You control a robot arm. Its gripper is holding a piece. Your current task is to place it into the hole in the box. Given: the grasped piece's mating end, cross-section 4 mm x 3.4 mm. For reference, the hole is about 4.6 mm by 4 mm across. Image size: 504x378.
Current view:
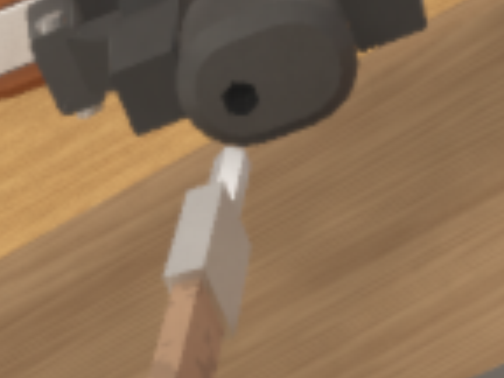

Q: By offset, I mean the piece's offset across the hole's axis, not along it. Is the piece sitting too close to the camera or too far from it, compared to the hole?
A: Too far
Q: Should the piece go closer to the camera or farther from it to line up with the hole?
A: Closer
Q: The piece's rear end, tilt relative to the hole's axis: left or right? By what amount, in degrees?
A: 7° left
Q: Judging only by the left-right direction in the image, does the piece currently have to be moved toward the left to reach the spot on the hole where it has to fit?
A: No
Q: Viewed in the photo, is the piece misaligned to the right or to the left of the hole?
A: Left
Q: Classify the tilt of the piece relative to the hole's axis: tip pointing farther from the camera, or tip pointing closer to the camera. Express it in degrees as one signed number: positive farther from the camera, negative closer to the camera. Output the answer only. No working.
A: -5
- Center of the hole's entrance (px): (240,98)
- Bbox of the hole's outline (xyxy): [221, 81, 259, 116]
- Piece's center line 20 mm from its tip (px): (210,257)
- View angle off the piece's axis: 28°
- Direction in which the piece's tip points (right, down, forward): [0.19, -0.52, 0.83]
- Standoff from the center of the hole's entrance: 1.09 cm
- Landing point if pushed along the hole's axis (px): (231,126)
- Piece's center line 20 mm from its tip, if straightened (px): (235,239)
